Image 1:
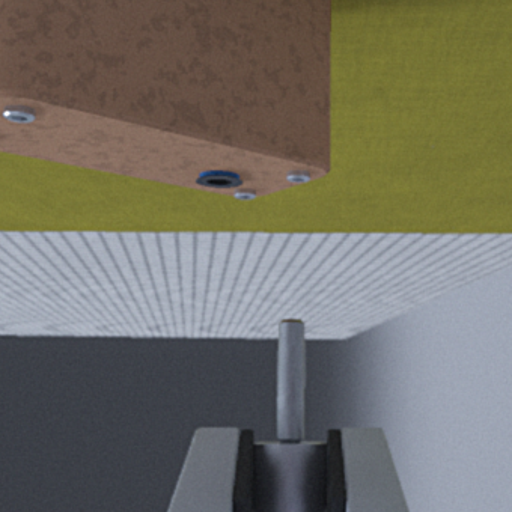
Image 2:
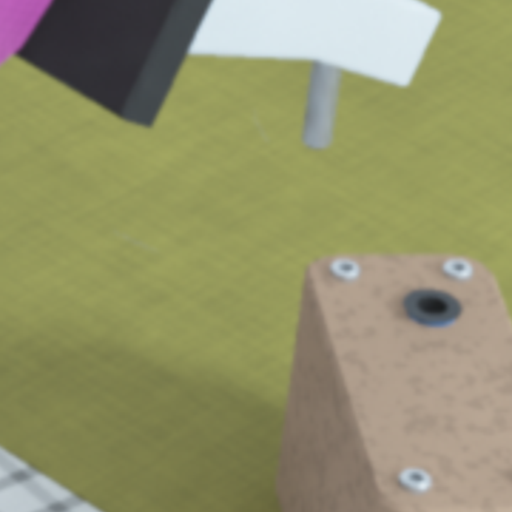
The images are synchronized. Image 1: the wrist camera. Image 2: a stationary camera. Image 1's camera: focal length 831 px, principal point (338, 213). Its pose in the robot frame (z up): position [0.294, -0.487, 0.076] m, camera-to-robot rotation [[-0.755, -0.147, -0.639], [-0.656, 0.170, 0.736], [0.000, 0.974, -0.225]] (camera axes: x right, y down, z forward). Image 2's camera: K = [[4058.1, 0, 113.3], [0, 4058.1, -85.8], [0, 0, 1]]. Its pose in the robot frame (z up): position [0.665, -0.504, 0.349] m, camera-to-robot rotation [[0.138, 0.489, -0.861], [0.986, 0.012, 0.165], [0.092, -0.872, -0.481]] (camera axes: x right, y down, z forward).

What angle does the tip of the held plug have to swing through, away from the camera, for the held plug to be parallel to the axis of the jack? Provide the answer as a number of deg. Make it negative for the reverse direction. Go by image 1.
0
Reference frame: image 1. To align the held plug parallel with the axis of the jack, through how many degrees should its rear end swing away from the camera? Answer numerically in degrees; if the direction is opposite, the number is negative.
0
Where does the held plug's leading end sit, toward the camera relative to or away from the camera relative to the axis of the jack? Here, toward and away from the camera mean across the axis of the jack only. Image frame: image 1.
toward
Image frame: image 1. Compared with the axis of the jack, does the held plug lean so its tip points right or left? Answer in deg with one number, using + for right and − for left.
0
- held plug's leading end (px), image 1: (291, 319)
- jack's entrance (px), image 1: (219, 181)
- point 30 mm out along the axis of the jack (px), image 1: (213, 356)
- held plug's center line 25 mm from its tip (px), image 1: (289, 493)
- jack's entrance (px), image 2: (432, 305)
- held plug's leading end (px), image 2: (316, 143)
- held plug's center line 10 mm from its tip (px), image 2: (324, 80)
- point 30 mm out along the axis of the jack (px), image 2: (461, 120)
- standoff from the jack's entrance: 25.2 mm
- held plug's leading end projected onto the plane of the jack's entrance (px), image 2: (294, 299)
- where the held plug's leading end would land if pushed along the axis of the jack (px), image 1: (293, 159)
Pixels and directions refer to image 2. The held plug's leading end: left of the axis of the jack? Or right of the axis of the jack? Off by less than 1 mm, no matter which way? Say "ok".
left
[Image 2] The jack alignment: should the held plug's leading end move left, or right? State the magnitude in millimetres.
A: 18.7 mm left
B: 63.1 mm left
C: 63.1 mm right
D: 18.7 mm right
D
